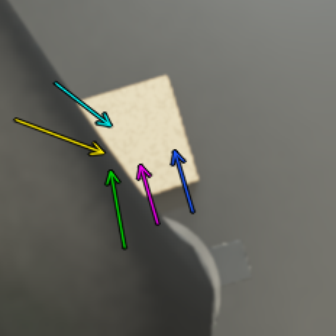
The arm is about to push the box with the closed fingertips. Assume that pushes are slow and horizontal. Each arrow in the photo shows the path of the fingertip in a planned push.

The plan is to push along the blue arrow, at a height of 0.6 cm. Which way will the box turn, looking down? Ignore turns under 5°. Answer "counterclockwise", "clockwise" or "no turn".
counterclockwise
